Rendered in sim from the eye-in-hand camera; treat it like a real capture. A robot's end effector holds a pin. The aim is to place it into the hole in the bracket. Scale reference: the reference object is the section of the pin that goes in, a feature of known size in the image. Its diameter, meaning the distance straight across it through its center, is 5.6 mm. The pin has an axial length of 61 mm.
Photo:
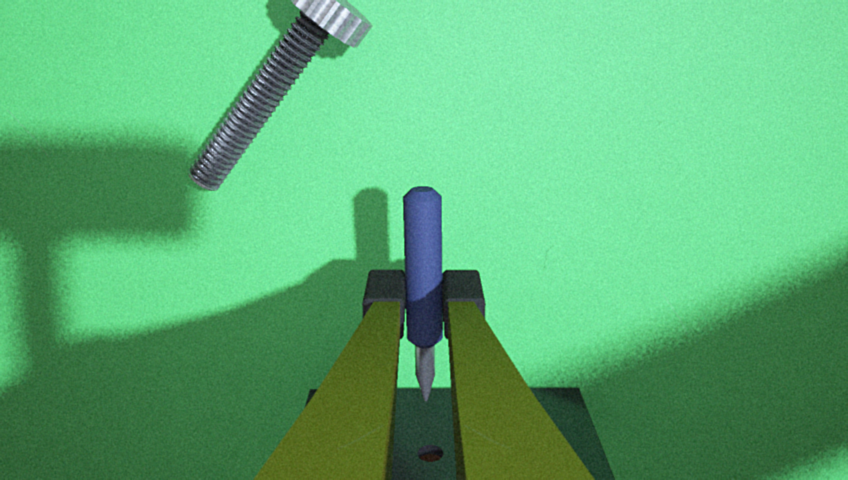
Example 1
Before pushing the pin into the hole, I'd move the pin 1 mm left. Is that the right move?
Not yet. That move goes the wrong way. Shift the pin 1 mm right. Then push it straight in.
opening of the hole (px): [430, 453]
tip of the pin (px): [425, 400]
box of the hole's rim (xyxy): [417, 445, 443, 461]
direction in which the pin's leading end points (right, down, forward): [0.02, 0.94, 0.35]
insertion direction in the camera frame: [0.01, 0.94, 0.35]
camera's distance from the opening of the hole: 20.1 cm
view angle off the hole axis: 52.0°
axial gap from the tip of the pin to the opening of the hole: 18 mm
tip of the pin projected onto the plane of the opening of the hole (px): [426, 452]
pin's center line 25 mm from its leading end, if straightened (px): [425, 318]
